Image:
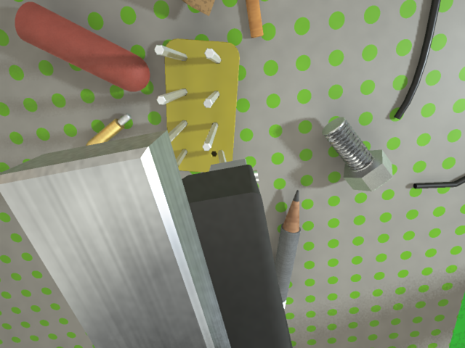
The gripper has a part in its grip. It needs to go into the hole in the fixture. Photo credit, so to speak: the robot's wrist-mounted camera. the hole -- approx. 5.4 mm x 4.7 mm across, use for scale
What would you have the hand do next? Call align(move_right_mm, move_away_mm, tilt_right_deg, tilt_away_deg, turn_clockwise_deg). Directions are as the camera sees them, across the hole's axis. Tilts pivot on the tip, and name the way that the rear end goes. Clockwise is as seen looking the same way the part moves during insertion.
align(-5.2, 4.8, -7, 0, 15)

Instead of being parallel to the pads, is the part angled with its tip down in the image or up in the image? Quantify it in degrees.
3° up
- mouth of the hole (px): (213, 153)
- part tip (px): (220, 152)
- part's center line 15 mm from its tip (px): (222, 158)
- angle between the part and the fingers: 6°
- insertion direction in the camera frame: [0.01, -0.38, 0.92]
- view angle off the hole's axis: 18°
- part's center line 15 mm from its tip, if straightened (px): (219, 158)
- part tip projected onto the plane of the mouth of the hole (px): (221, 149)
